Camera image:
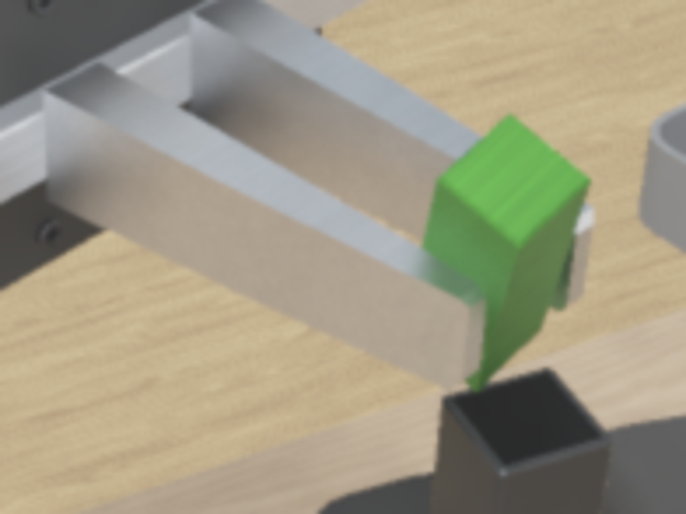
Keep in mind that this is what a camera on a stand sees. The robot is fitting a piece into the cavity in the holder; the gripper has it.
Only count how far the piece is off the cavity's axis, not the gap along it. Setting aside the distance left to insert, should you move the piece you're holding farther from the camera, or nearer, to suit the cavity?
Nearer
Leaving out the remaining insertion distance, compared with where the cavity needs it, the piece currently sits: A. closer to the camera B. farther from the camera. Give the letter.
B
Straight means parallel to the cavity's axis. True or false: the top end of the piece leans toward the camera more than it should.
True
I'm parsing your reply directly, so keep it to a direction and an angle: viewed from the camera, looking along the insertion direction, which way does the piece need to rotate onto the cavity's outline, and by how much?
clockwise 23°
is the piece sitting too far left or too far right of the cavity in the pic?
too far left
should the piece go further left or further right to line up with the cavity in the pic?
further right
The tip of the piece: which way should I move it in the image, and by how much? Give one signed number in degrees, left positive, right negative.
-5°
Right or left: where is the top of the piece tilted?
right
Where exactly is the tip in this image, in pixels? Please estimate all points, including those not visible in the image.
(472, 331)
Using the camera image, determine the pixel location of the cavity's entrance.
(526, 418)
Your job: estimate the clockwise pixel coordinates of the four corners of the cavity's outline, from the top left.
(450, 398), (547, 371), (603, 437), (504, 466)
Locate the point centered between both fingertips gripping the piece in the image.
(528, 301)
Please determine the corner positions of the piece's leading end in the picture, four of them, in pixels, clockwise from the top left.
(407, 331), (468, 274), (536, 331), (475, 389)
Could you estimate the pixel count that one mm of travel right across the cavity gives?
6.5
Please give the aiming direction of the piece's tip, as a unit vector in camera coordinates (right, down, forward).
[-0.03, 0.42, 0.91]
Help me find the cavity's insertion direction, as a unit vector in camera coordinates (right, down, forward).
[-0.02, 0.77, 0.64]
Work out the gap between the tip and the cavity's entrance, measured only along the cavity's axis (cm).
1.45
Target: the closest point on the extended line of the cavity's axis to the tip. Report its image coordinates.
(535, 344)
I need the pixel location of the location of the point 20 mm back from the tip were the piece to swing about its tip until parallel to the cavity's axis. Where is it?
(483, 224)
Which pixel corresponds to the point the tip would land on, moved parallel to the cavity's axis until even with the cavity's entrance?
(464, 404)
